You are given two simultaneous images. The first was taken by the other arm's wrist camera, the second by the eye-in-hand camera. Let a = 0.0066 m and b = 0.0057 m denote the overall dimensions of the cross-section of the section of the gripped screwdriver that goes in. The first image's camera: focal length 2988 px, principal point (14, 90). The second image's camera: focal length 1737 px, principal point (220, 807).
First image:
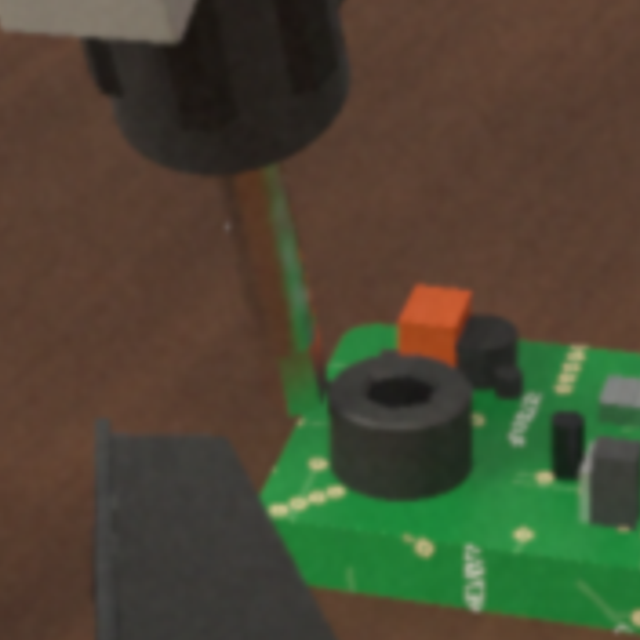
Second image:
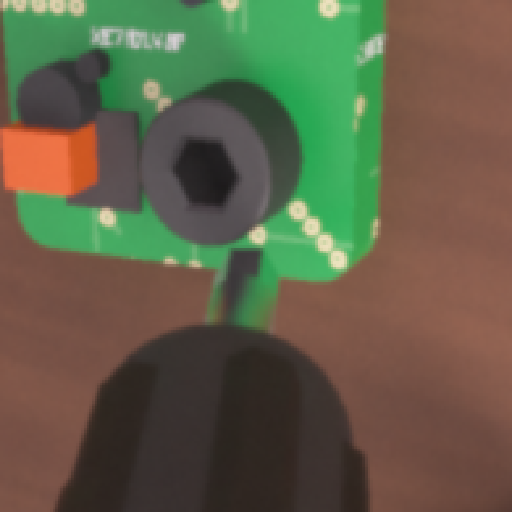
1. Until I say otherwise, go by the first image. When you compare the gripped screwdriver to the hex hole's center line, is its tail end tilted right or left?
left
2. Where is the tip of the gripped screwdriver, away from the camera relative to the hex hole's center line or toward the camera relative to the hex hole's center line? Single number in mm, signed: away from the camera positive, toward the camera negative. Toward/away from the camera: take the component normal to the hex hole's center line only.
-2.8
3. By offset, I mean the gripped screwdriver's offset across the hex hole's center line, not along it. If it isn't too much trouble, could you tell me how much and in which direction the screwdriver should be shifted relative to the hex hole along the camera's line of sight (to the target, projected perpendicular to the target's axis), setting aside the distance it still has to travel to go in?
2.8 mm away from the camera
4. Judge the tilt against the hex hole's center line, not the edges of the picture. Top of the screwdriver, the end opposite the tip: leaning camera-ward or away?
Camera-ward
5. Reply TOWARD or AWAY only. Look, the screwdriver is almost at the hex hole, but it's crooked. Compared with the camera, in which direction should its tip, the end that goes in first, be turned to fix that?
TOWARD
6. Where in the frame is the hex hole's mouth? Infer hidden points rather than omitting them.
(399, 388)
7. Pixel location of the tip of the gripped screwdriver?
(298, 394)
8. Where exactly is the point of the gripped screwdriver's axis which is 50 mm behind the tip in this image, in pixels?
(221, 47)
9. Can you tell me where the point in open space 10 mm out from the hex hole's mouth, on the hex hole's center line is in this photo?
(398, 302)
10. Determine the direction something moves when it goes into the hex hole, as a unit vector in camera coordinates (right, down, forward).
[0.07, 0.90, 0.42]
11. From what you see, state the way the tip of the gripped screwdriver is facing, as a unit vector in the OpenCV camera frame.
[0.20, 0.70, 0.69]
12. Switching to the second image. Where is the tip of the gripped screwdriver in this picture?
(247, 274)
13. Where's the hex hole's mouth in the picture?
(202, 174)
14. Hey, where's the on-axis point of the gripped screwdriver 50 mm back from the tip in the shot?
(215, 480)
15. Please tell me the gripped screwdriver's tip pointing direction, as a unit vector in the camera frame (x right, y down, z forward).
[0.06, -0.58, 0.81]
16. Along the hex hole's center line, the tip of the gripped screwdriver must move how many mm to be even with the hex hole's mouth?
1.2 mm
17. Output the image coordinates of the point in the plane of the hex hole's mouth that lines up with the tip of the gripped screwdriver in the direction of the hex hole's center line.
(252, 271)
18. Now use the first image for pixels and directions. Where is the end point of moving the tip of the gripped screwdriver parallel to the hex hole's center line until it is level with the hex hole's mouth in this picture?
(298, 404)
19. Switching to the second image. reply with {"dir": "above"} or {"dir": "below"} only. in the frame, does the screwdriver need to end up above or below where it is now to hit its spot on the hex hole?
{"dir": "above"}
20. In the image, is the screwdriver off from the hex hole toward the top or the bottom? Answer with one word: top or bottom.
bottom
